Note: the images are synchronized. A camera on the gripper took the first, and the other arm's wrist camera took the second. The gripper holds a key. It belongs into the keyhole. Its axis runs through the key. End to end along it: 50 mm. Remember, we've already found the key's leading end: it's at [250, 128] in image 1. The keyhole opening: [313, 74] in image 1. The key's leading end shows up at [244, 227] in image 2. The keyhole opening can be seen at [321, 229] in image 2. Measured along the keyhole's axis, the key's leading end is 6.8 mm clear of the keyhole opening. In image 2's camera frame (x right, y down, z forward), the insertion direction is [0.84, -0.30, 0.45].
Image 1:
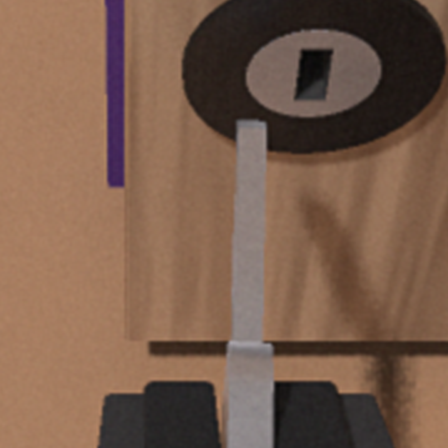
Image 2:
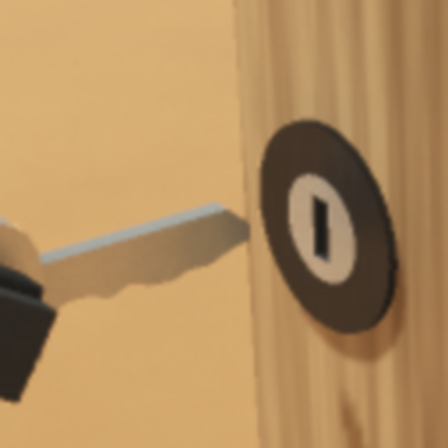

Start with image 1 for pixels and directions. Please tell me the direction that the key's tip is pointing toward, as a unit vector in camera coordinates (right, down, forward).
[0.06, -0.85, 0.52]

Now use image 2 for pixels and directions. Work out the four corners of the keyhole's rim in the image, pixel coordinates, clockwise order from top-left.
[312, 193], [328, 202], [330, 264], [314, 255]

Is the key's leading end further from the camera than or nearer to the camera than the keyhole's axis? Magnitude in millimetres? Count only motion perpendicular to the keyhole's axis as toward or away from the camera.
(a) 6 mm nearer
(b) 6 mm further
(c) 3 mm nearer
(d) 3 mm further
b

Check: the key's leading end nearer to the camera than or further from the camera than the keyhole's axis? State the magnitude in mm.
Further, 6 mm

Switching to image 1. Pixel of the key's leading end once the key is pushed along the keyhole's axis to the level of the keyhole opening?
[248, 74]

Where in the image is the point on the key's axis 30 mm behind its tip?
[244, 391]

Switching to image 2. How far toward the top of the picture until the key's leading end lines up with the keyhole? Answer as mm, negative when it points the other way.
-3

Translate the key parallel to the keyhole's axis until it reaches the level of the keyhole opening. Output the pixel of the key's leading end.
[289, 212]

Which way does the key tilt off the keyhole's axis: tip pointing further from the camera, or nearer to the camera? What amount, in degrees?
Nearer, 3°

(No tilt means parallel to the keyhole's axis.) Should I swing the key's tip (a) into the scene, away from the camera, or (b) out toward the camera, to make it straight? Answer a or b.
a

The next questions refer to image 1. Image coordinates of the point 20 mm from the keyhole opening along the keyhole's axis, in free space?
[325, 237]

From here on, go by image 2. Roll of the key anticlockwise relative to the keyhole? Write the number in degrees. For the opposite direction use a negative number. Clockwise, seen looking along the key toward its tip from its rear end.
0

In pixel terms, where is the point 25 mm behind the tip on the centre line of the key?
[63, 282]

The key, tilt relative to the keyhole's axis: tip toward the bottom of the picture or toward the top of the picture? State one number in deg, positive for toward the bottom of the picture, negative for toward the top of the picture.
2

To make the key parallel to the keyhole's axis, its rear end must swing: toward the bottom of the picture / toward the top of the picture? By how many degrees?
Down, 2°

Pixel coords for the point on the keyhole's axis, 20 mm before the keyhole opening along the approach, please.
[183, 276]
